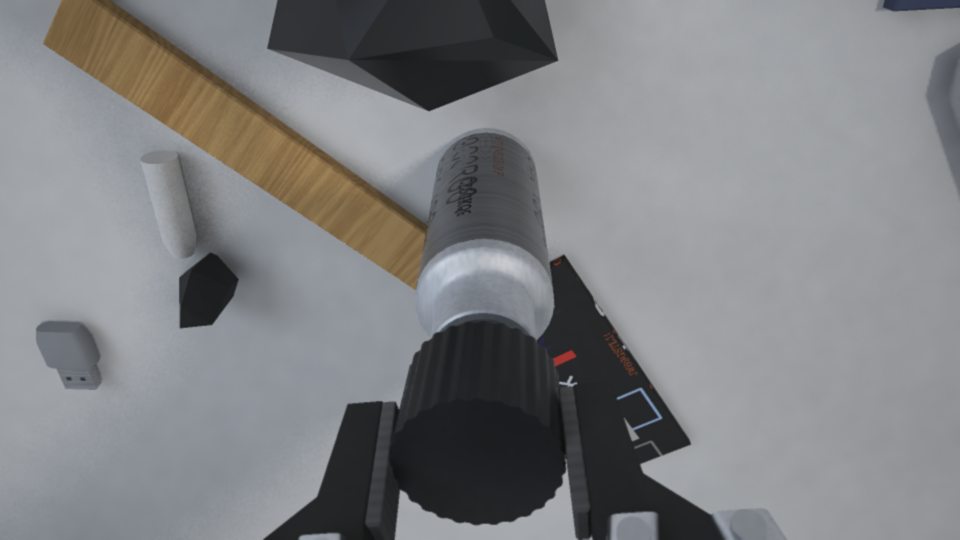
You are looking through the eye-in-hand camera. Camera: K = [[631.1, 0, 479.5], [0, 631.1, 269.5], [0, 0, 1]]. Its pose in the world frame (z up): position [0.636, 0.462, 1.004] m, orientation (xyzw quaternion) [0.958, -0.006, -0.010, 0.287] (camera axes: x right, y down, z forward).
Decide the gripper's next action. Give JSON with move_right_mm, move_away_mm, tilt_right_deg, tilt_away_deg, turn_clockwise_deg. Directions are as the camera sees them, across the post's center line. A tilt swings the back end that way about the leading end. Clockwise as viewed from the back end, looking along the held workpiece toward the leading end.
{"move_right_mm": -0.1, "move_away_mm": -0.1, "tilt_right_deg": 2, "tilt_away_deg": 4, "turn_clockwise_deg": 0}
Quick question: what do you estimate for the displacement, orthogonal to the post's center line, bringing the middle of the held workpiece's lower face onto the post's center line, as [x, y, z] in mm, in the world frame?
[0.0, 0.1, 0.0]
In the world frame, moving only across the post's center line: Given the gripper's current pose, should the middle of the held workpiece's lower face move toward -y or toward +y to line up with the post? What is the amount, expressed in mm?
+y, 0.1 mm
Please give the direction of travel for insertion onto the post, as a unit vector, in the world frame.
[0.00, 0.00, -1.00]
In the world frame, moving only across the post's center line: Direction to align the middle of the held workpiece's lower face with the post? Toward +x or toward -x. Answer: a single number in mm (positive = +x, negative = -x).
0.0
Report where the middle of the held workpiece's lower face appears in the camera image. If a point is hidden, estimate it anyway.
(483, 383)
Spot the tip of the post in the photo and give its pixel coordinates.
(483, 354)
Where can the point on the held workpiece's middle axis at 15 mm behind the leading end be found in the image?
(478, 441)
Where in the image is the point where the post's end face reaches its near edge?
(484, 313)
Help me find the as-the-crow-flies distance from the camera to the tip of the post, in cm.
12.8 cm
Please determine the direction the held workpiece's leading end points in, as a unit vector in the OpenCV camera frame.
[0.05, -0.50, 0.87]
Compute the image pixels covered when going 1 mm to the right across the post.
5.0
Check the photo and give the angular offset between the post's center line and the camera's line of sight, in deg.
41 degrees
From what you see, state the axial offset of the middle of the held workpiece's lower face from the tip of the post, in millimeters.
8.3 mm
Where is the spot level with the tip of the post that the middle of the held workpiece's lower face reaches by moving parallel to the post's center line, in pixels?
(483, 354)
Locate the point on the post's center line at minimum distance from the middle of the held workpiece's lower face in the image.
(483, 383)
